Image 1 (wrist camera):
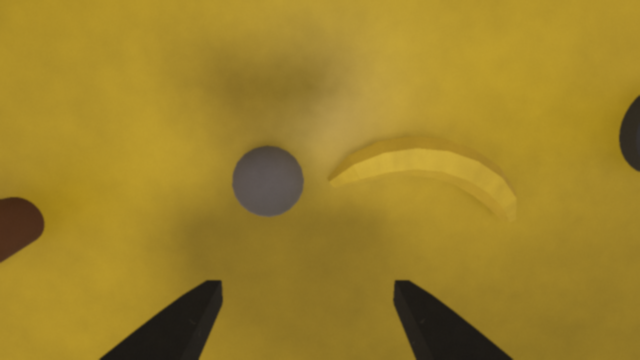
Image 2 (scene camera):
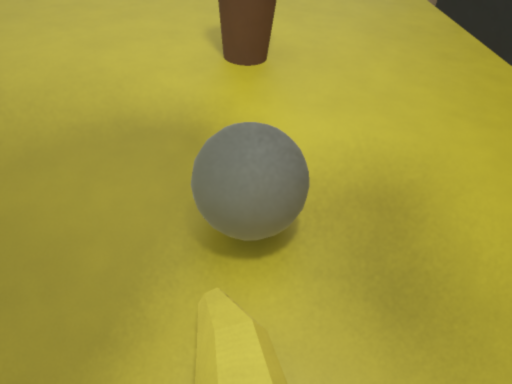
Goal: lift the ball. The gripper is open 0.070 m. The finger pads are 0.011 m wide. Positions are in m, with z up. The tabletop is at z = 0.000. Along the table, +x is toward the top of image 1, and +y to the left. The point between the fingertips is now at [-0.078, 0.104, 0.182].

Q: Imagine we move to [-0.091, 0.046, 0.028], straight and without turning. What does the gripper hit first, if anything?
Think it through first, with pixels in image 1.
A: Path of the gripper's tip: [308, 290] to [377, 207]
Height above the table: 0.182 m to 0.028 m
Nothing is in the way.
Answer: Nothing
